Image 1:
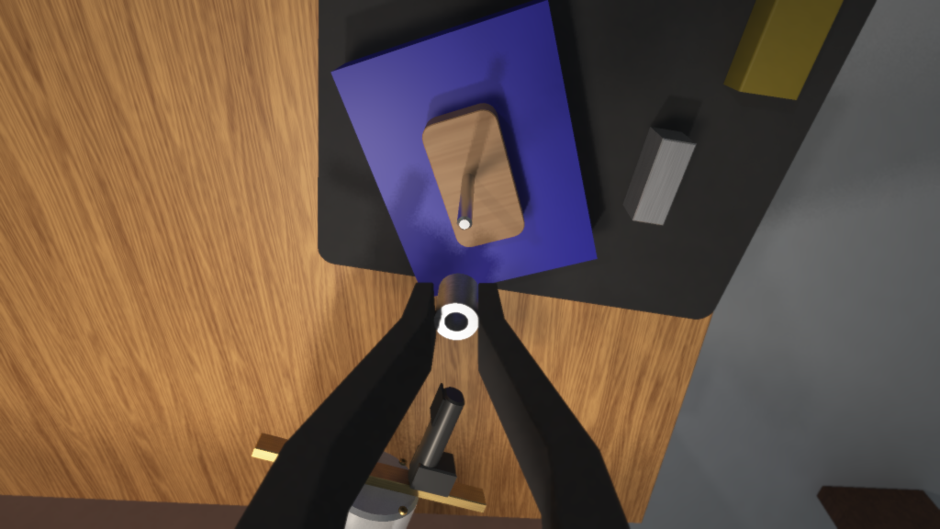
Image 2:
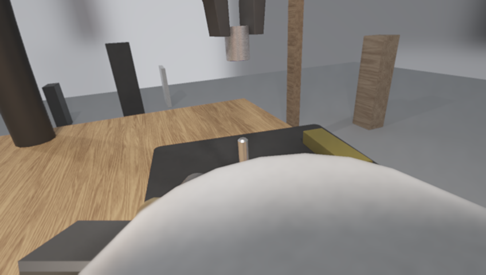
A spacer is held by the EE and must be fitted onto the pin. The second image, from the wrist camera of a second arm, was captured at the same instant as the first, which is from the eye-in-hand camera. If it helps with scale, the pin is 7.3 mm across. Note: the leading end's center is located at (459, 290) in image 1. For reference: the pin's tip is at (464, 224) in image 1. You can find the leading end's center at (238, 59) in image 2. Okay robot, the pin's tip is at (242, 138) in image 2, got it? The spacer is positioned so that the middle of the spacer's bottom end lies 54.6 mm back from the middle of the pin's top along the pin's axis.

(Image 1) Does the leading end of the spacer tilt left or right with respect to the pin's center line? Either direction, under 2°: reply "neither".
neither
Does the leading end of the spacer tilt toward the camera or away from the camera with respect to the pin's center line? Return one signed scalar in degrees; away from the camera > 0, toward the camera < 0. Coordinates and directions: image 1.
0
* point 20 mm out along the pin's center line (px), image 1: (462, 244)
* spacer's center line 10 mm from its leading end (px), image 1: (457, 305)
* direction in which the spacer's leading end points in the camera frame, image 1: [0.04, -0.51, 0.86]
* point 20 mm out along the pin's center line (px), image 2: (241, 112)
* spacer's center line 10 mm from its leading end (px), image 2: (237, 42)
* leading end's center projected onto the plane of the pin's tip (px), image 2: (242, 138)
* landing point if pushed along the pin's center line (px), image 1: (464, 225)
